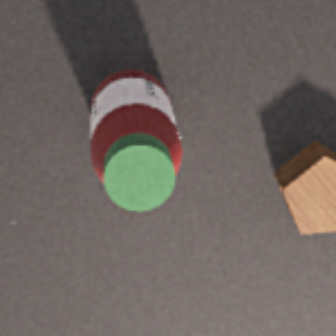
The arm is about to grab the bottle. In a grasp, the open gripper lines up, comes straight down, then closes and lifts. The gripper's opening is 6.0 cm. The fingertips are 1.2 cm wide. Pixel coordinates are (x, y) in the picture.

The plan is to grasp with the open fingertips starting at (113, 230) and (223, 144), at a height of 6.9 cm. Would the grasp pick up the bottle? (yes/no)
no
